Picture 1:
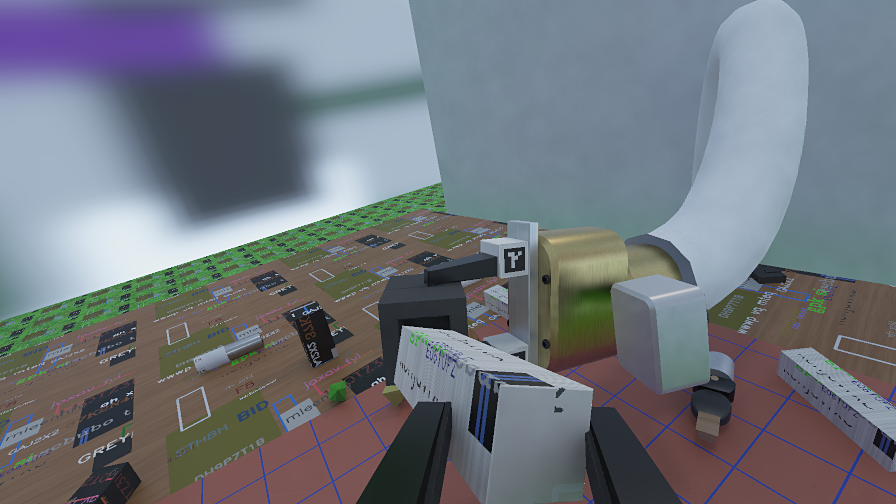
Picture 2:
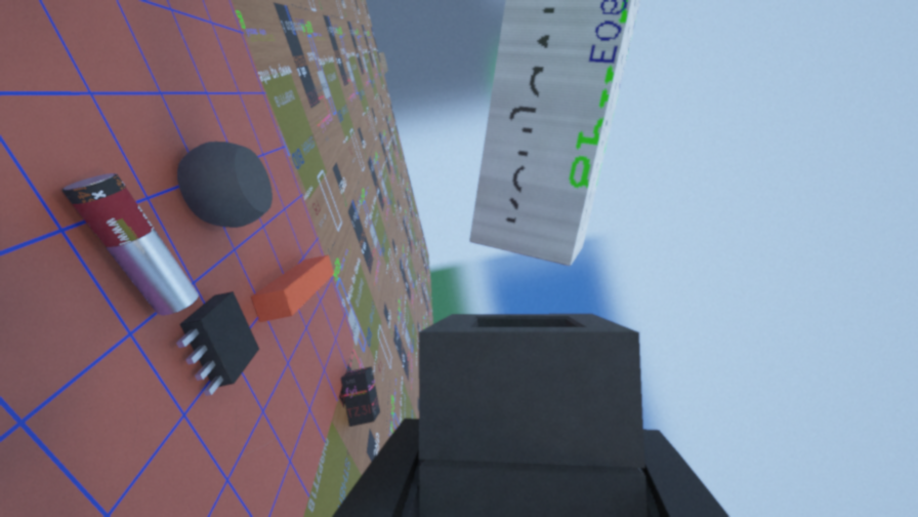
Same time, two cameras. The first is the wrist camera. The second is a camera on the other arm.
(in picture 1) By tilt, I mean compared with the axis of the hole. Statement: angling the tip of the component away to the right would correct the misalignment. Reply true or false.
true
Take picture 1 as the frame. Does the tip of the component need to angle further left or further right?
Further right
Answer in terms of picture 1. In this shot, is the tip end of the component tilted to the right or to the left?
It's tilted to the left.
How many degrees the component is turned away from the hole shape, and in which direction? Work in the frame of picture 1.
15° clockwise
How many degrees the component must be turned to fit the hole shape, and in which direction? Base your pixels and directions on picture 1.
15° counterclockwise
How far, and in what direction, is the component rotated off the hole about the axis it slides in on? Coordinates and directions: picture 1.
15 degrees clockwise
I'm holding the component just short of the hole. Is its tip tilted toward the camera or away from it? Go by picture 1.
Away from the camera.
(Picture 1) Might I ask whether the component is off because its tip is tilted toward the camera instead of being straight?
No
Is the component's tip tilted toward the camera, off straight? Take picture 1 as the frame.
No.
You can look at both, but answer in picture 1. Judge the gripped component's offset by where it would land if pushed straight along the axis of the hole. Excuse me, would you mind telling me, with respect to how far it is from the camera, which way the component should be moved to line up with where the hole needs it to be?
Farther from the camera
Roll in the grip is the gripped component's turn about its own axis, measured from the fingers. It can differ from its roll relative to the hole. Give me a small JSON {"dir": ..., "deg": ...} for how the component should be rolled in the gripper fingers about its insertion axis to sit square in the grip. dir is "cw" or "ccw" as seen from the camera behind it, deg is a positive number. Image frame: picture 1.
{"dir": "ccw", "deg": 9}
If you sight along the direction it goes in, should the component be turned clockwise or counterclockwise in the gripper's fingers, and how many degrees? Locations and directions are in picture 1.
Counterclockwise, 9 degrees
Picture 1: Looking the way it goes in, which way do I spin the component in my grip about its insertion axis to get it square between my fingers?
Counterclockwise
